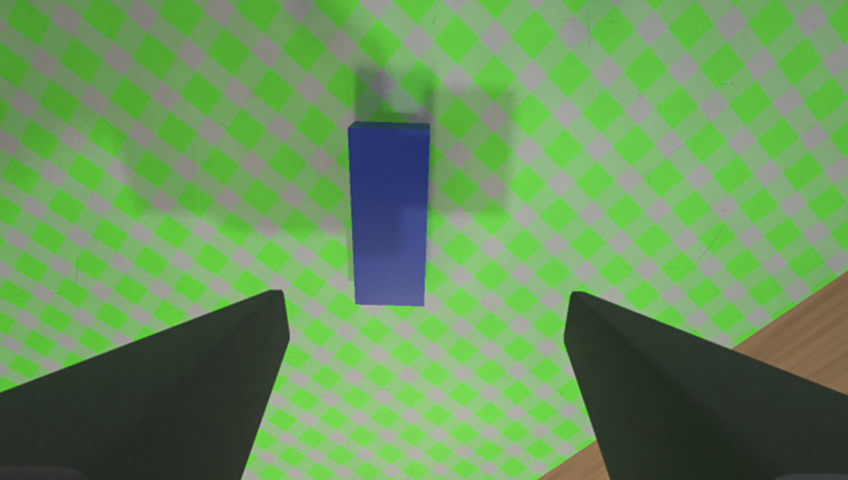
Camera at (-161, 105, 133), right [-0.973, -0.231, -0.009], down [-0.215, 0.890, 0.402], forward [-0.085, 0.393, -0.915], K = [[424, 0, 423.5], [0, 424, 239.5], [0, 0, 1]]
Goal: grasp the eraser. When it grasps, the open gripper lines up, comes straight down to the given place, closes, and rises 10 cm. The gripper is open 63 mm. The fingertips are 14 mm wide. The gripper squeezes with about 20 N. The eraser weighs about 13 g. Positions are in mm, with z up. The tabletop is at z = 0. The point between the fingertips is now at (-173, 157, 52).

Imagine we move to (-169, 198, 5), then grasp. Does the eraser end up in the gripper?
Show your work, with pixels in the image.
Open fingertips: (303, 328) and (476, 329)
Their height above the table: 5 mm
Way in: clear.
Between the pads: nothing. They close 8 mm to the side of it.
Answer: No

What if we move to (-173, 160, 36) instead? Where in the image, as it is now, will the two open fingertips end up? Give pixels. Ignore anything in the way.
(305, 285) and (544, 287)

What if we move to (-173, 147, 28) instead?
(319, 229) and (553, 230)

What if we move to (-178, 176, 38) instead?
(312, 341) and (541, 343)
